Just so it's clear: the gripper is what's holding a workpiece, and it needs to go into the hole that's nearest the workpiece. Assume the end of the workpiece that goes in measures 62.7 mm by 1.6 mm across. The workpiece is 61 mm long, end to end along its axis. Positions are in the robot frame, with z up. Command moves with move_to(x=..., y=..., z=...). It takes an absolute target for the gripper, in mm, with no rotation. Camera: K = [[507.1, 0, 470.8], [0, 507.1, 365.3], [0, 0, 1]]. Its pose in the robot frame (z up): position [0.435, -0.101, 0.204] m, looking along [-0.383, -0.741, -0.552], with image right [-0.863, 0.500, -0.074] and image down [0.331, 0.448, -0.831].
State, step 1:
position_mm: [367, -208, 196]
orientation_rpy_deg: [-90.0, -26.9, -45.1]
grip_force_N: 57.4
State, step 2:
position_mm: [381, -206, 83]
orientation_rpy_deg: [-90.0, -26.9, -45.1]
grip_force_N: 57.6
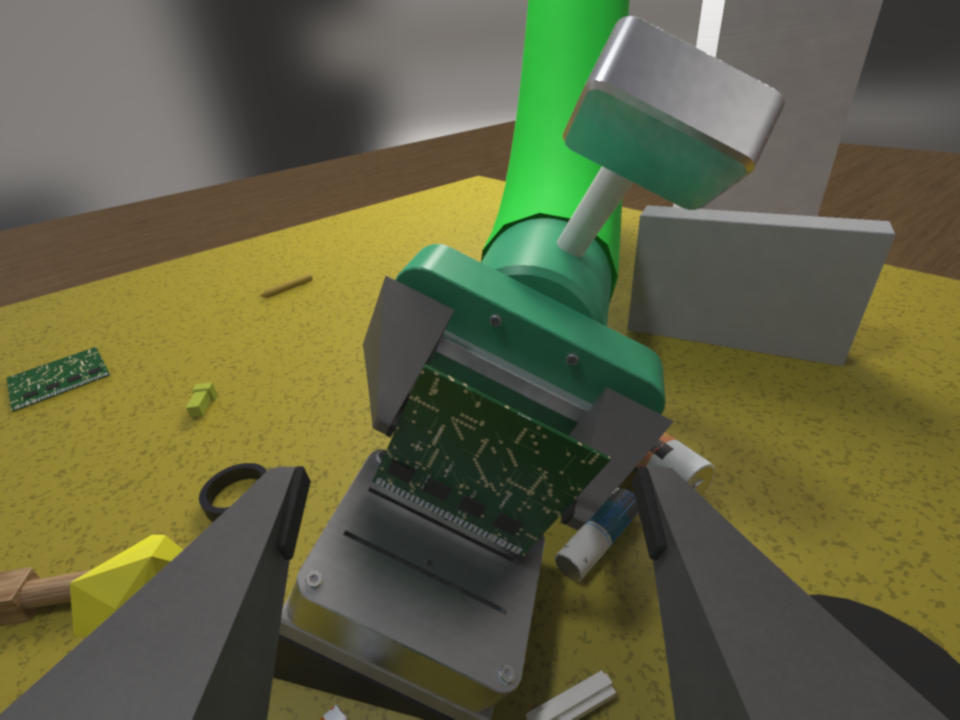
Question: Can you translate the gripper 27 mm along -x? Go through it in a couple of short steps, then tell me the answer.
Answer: Now at [381, -206, 83]
Move by [-27, 0, 0]
x: 381 - 27 = 354
y: -206 + 0 = -206
z: 83 + 0 = 83
So: move_to(x=354, y=-206, z=83)

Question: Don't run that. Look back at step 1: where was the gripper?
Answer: [367, -208, 196]

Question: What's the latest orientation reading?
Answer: [-90.0, -26.9, -45.1]
